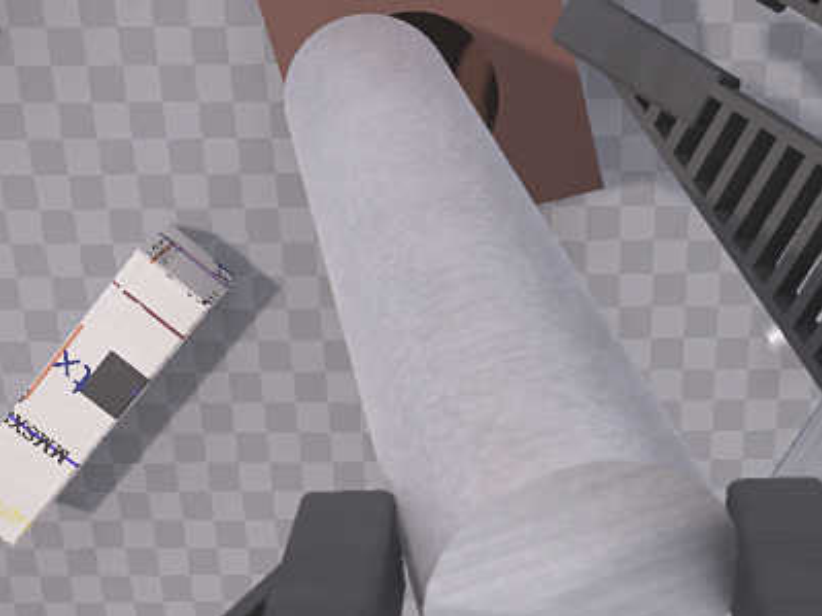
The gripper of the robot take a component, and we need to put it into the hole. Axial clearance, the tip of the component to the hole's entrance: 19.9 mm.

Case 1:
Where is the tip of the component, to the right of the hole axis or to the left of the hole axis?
left
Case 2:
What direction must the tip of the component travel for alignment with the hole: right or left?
right
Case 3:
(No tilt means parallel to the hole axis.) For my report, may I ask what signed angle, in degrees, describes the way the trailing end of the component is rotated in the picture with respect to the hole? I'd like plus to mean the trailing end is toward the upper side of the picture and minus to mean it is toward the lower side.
-12°
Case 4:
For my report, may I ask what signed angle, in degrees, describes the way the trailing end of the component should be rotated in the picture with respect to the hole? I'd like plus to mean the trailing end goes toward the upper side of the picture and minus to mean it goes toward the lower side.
+12°
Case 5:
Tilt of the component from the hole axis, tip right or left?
left
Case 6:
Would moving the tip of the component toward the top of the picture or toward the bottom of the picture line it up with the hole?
down
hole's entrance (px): (417, 97)
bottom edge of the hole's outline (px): (421, 180)
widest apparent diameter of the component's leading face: 169 px
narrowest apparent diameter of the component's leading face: 167 px
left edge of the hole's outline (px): (336, 97)
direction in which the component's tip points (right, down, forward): [-0.25, -0.57, 0.78]
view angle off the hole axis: 8°
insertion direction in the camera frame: [0.00, -0.40, 0.92]
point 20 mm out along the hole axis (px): (406, 111)
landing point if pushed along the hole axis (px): (384, 87)
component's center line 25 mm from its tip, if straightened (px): (346, 121)
